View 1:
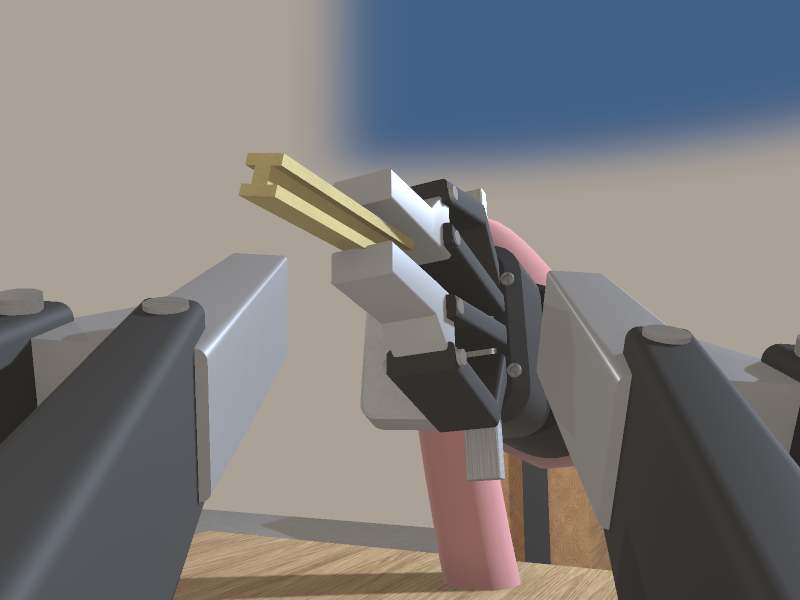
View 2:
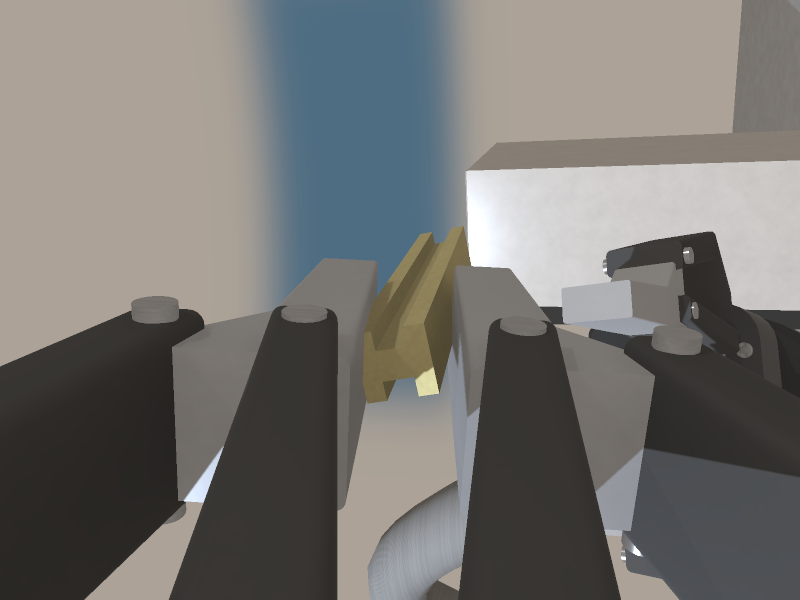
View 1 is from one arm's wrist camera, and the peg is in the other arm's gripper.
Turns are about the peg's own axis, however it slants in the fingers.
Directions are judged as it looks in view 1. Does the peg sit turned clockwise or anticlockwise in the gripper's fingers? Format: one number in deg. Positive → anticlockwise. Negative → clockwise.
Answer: -15.4
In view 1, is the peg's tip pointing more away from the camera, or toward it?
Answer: Toward
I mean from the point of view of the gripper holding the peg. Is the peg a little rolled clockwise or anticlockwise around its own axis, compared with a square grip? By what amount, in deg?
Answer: 15.4 degrees anticlockwise
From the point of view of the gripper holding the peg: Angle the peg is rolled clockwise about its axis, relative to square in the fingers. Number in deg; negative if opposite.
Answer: -15.4
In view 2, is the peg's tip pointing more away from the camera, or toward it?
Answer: Away
